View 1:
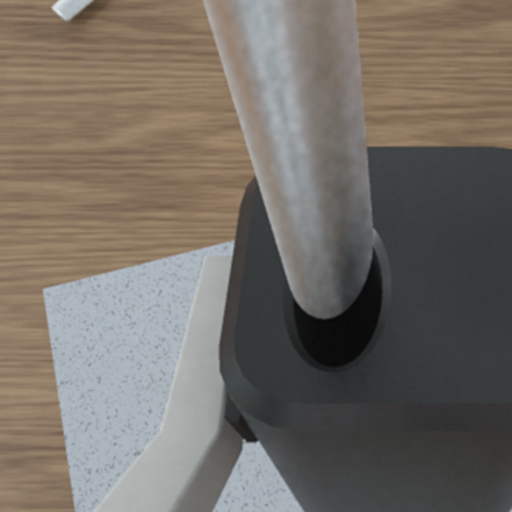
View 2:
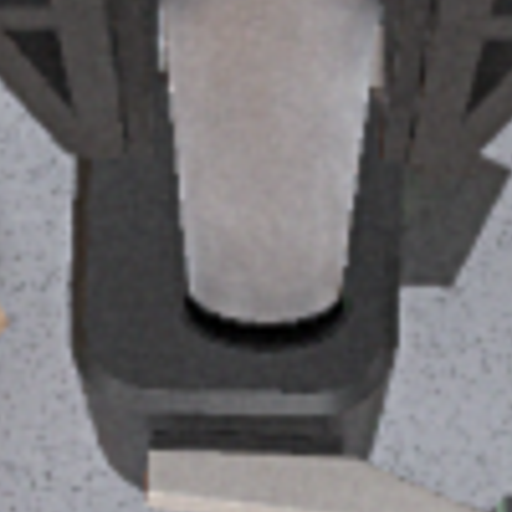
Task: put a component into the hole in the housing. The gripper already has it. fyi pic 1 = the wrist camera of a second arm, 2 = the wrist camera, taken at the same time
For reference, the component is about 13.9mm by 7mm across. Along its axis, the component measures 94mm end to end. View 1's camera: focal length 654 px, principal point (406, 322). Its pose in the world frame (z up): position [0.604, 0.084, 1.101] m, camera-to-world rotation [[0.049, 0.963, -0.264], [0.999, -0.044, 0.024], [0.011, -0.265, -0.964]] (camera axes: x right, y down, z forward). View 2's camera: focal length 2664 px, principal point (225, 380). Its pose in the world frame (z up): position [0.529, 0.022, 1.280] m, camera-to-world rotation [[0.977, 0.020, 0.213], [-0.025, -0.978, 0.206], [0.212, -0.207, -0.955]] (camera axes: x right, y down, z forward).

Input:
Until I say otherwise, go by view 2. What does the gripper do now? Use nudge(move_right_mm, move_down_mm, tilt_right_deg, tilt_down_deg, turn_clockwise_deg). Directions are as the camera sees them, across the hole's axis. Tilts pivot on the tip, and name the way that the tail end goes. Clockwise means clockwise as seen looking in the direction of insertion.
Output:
nudge(0.0, 0.0, 0, 0, 0)
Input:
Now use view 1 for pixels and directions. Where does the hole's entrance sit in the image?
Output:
(337, 287)
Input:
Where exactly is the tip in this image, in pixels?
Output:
(330, 248)
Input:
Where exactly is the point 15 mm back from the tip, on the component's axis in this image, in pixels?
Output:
(305, 107)
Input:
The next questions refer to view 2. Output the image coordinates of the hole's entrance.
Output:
(264, 302)
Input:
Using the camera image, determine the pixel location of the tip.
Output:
(264, 286)
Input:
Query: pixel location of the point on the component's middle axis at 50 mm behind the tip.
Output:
(268, 120)
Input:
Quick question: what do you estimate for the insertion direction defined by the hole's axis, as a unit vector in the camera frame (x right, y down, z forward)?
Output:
[0.01, 0.21, 0.98]
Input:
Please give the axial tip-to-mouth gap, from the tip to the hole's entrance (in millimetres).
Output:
6.0 mm
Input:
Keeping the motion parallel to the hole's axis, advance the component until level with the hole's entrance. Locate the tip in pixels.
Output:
(264, 302)
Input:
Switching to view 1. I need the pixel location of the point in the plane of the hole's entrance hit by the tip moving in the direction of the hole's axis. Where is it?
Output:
(337, 287)
